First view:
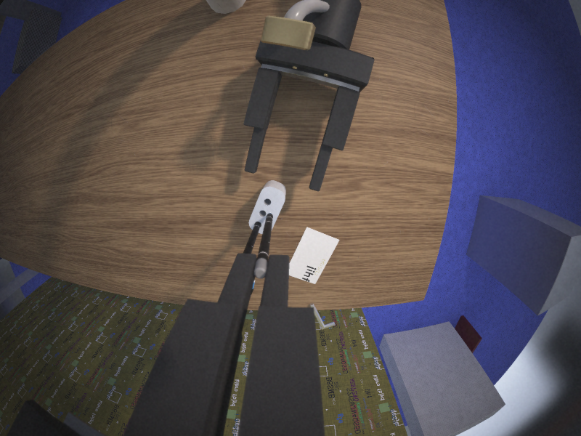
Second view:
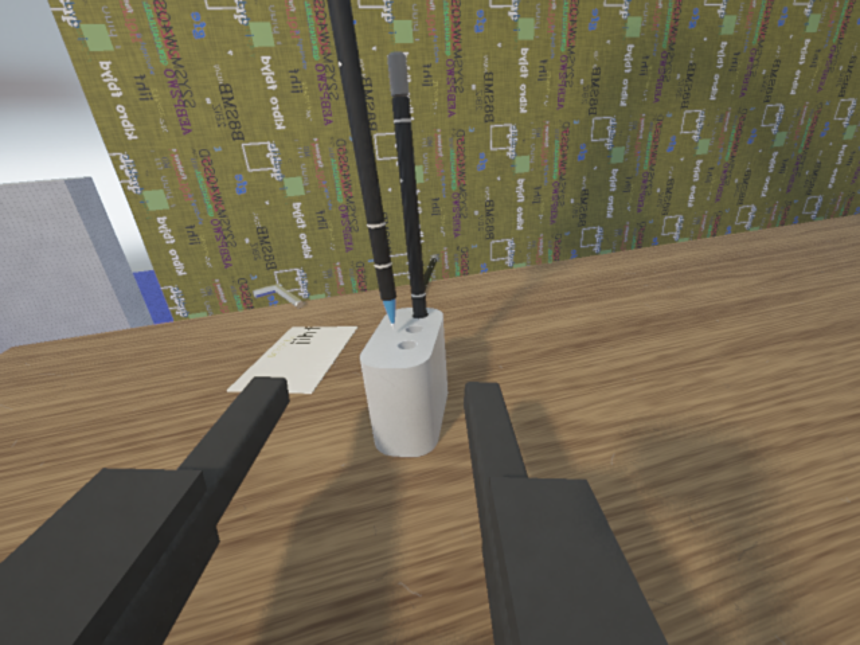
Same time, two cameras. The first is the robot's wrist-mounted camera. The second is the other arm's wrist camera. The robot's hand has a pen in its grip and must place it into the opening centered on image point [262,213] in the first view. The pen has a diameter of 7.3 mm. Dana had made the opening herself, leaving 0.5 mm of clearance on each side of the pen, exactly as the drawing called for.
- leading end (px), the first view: x=270, y=212
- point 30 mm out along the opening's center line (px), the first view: x=259, y=222
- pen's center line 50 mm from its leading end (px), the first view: x=268, y=224
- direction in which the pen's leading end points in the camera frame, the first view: [-0.06, -0.27, 0.96]
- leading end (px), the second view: x=394, y=330
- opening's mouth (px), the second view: x=414, y=328
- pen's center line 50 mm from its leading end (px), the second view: x=376, y=223
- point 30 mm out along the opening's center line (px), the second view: x=408, y=268
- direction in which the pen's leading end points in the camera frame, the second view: [0.10, 0.87, 0.49]
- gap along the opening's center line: 1.8 mm
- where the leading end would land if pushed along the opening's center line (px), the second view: x=394, y=333
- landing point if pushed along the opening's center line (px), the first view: x=270, y=212
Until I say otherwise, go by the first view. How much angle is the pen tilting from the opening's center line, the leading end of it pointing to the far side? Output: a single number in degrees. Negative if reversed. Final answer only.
4
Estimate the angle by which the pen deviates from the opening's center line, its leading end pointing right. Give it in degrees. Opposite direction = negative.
-1
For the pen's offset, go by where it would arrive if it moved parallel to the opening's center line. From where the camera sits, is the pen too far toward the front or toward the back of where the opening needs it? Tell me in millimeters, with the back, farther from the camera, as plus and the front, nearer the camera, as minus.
-4.8 mm
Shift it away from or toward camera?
Away
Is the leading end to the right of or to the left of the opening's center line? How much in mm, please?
right, 8.6 mm
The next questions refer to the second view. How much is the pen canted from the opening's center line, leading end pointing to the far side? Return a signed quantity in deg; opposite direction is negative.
4
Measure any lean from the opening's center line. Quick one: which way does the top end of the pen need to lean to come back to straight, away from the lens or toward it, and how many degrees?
Away from the lens, 4°
